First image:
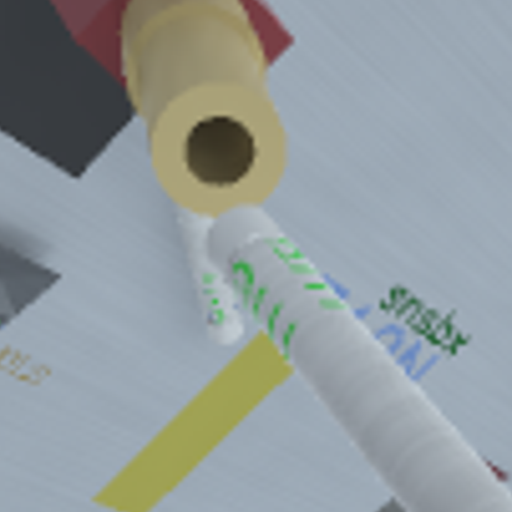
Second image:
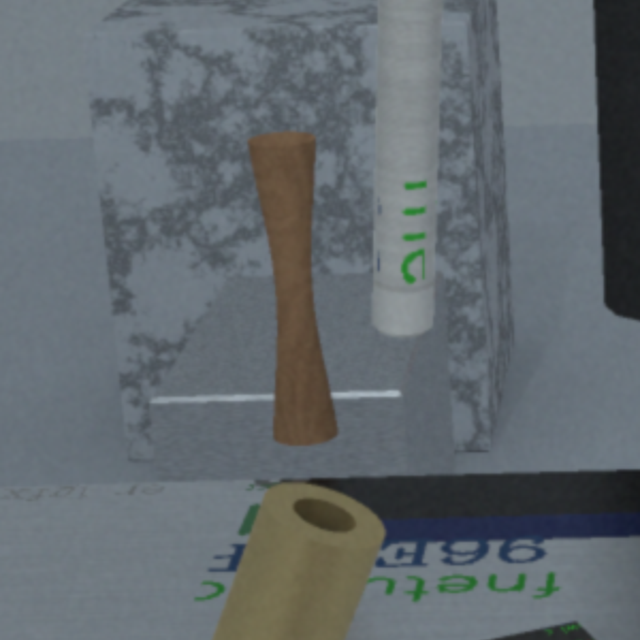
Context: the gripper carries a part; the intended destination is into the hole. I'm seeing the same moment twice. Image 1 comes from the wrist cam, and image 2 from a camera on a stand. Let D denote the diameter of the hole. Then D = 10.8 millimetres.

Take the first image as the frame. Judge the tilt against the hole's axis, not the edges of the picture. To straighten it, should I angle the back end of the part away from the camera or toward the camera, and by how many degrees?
Toward the camera, 12 degrees

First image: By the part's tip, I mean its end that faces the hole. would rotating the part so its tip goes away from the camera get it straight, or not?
yes

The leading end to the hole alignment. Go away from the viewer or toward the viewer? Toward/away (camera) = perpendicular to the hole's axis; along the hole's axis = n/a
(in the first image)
away

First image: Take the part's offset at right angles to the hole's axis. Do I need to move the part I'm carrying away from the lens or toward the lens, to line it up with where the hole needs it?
I need to move it away from the lens.
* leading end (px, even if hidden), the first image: (236, 235)
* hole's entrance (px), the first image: (219, 151)
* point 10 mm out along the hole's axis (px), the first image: (226, 174)
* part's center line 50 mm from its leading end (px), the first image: (416, 453)
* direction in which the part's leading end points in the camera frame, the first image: [-0.45, -0.62, 0.64]
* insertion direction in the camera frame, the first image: [-0.19, -0.56, 0.81]
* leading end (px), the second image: (402, 327)
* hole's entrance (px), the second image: (324, 515)
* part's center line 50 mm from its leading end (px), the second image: (409, 28)
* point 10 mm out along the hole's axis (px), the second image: (344, 462)
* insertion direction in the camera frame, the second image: [-0.37, 0.88, 0.30]
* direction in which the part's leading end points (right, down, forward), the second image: [-0.07, 0.91, 0.42]
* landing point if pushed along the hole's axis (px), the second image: (332, 516)
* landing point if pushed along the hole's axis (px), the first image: (211, 148)

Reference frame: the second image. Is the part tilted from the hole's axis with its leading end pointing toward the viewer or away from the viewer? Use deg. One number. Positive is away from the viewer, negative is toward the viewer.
6

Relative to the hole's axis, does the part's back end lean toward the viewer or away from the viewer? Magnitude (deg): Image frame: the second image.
toward, 6°

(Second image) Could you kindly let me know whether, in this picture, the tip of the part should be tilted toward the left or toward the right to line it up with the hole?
The tip should be tilted toward the left.

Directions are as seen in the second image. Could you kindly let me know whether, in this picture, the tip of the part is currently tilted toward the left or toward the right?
The tip is tilted toward the right.
